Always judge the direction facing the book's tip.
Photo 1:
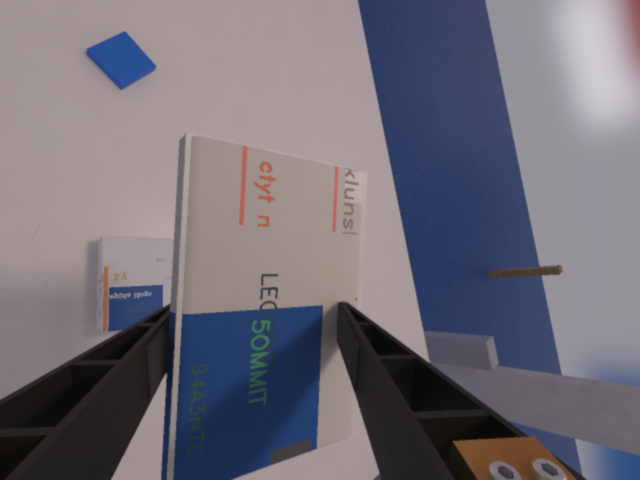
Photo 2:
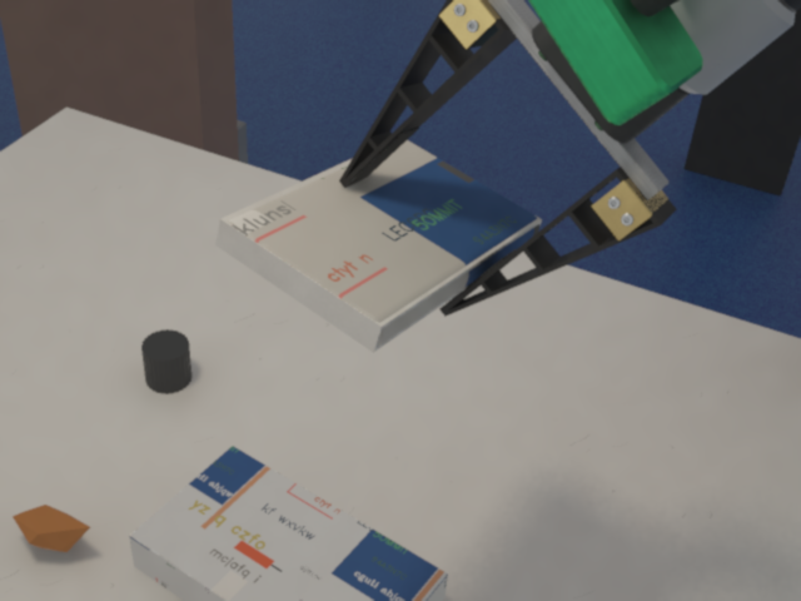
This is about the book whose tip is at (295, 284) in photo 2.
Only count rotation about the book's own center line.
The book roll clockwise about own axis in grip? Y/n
no
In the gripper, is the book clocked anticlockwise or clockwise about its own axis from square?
anticlockwise
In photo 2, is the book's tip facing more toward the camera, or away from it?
toward
